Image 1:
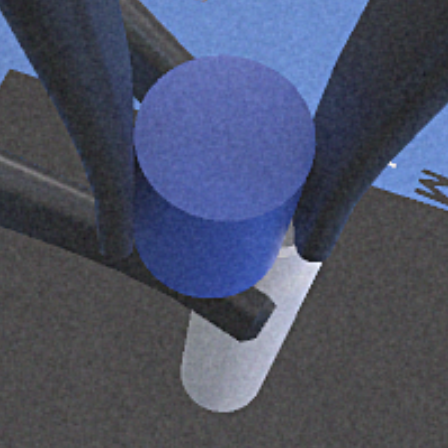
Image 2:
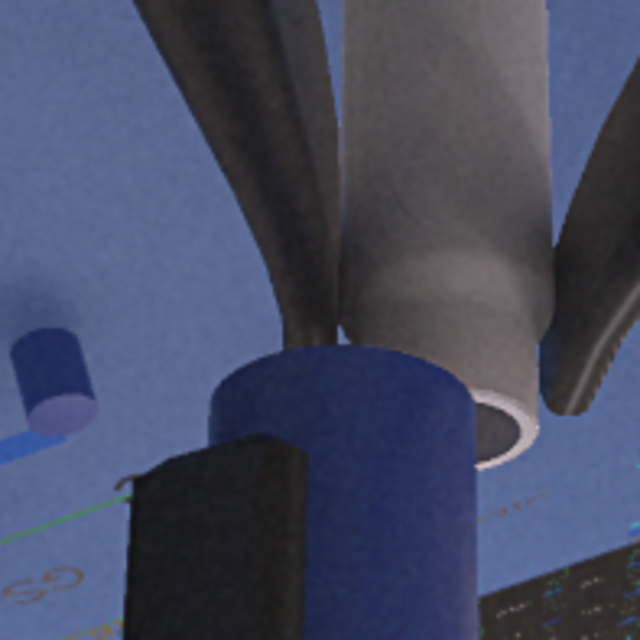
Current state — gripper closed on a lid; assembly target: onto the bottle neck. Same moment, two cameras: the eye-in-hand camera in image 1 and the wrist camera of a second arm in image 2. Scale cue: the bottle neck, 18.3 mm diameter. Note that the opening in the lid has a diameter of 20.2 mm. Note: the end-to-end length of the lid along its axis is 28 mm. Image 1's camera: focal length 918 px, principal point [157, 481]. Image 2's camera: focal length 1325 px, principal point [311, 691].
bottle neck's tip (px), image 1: [276, 207]
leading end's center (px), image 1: [208, 228]
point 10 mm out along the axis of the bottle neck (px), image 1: [286, 177]
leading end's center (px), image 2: [342, 412]
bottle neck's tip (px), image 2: [445, 435]
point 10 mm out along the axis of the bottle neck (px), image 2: [446, 528]
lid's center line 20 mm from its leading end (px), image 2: [338, 612]
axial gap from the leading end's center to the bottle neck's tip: 1 mm
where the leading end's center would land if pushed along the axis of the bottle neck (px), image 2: [342, 397]
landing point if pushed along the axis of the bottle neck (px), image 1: [207, 232]
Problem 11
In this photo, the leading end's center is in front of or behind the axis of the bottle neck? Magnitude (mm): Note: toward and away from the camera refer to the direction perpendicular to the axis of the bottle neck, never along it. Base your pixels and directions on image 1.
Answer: in front, 8 mm
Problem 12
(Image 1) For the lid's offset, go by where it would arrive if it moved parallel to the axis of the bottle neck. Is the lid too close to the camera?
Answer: Yes.
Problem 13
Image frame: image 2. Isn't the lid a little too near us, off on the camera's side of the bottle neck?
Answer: Yes
